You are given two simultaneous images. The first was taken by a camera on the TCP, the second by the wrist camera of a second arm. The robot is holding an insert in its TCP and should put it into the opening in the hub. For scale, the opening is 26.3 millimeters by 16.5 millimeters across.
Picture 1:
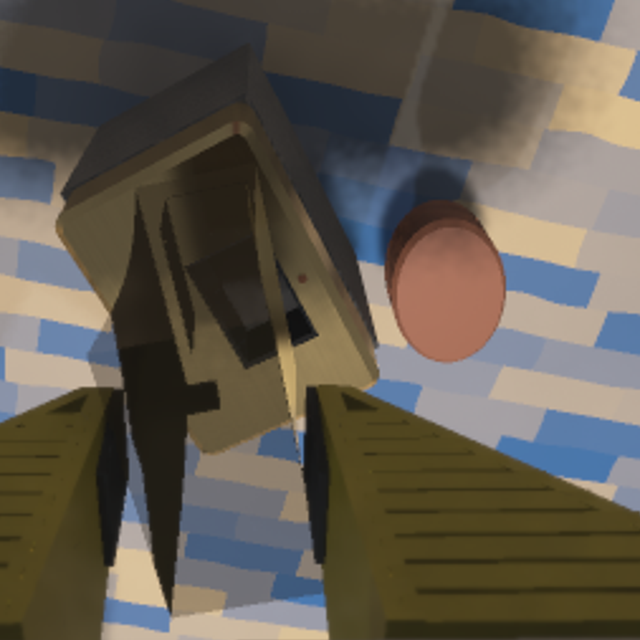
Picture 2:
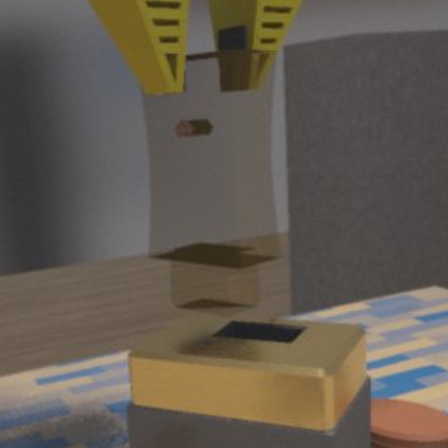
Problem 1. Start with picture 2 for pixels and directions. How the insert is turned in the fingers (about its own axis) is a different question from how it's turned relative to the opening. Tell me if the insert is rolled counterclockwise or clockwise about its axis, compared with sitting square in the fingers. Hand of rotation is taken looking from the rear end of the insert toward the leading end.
Counterclockwise
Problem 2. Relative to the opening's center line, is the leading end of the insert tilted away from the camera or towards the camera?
Towards
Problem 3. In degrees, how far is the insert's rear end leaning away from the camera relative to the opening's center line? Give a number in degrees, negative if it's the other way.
2
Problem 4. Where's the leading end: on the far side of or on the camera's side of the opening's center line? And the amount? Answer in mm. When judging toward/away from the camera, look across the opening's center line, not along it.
Far side, 7.6 mm
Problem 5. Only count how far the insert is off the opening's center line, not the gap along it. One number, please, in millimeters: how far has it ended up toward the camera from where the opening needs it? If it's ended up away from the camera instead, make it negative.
-7.6 mm
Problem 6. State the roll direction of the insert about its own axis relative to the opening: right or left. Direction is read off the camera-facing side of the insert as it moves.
Left
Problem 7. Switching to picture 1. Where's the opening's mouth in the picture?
(252, 302)
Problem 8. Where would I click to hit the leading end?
(220, 248)
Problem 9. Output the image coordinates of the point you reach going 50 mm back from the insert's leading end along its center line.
(218, 361)
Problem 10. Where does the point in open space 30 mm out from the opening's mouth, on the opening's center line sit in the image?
(251, 367)
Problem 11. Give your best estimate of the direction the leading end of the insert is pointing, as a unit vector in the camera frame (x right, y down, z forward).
[-0.01, -0.48, 0.88]
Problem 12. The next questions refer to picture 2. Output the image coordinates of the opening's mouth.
(259, 331)
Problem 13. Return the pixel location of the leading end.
(215, 306)
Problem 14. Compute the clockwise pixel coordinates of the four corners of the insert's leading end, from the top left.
(174, 307), (203, 297), (257, 306), (228, 316)
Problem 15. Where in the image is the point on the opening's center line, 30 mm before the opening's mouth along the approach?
(256, 244)
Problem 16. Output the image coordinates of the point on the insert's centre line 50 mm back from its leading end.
(209, 160)
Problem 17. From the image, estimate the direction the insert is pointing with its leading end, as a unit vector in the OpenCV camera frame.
[0.05, 0.97, 0.23]
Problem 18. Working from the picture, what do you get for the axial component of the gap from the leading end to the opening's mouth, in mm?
7.2 mm
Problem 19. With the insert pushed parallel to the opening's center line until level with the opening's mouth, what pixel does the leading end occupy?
(216, 326)
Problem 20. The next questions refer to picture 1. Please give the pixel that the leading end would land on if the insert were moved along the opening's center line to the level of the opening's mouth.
(221, 236)
